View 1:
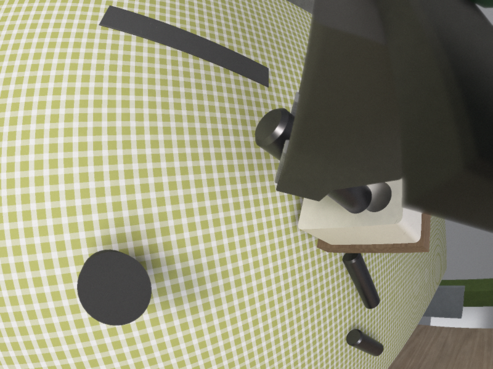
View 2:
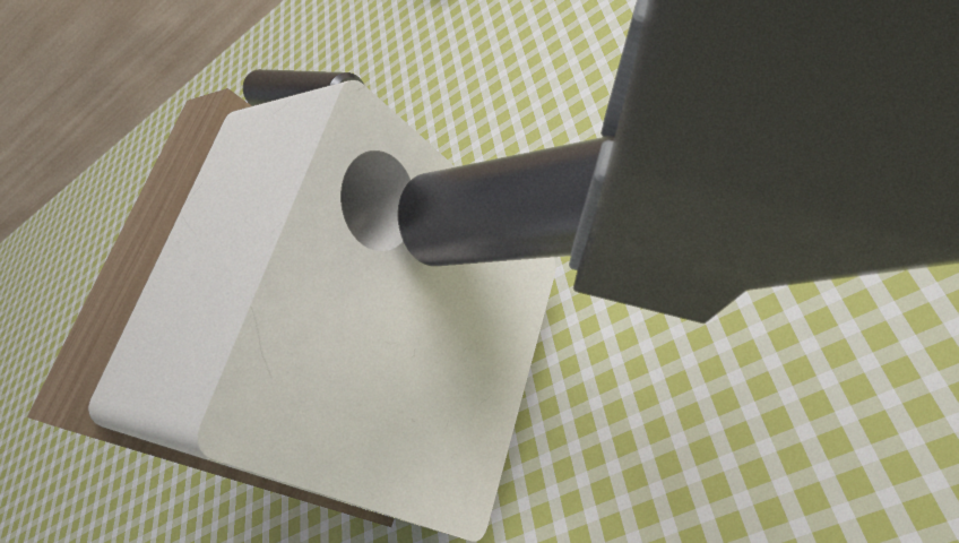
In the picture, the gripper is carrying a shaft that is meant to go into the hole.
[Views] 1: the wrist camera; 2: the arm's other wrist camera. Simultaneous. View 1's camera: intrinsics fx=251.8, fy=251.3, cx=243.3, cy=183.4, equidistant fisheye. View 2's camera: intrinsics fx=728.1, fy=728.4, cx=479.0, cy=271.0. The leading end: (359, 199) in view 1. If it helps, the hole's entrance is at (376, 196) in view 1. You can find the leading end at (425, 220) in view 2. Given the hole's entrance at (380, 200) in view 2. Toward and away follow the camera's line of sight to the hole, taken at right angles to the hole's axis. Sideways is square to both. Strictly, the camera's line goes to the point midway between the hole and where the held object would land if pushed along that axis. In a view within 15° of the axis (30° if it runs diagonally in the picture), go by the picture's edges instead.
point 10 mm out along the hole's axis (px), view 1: (369, 189)
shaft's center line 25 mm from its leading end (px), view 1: (339, 182)
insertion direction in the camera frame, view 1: [0.77, 0.43, 0.47]
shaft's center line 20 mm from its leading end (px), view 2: (499, 210)
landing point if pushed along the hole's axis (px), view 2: (418, 221)
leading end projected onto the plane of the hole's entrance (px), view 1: (360, 201)
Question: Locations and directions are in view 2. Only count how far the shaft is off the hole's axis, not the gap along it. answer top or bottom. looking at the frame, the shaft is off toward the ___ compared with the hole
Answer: bottom
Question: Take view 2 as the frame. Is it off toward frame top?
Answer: No
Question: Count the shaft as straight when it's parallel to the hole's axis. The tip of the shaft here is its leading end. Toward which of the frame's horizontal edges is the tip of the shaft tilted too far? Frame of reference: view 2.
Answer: Toward the bottom edge
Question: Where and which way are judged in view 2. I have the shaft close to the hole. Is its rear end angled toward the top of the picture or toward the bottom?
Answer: Top
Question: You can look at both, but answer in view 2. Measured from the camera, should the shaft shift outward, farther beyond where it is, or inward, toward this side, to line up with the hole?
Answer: Inward
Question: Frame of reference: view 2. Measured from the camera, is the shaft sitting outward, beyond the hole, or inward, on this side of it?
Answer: Outward
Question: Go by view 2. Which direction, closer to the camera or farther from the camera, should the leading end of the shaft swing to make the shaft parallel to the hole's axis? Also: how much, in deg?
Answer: 2.0° closer
